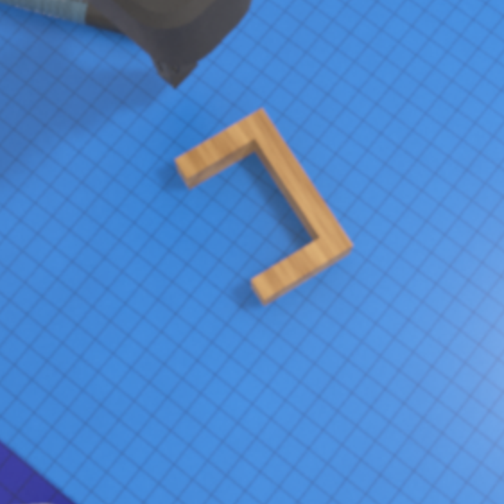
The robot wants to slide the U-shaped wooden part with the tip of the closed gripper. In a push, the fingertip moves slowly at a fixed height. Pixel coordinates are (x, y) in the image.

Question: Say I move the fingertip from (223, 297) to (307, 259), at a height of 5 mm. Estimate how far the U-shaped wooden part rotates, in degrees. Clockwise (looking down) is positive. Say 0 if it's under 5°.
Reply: -31

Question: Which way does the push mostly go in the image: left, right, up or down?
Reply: right
